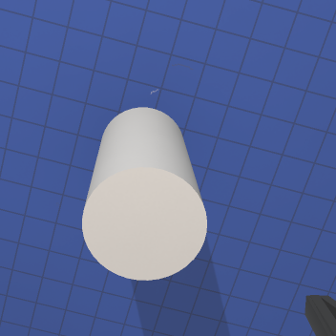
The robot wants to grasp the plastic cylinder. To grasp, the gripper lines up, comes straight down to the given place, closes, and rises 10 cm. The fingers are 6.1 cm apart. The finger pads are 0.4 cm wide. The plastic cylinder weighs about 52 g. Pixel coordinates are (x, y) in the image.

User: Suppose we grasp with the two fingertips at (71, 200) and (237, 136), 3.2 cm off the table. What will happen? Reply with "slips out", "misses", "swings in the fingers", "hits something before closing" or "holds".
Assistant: holds
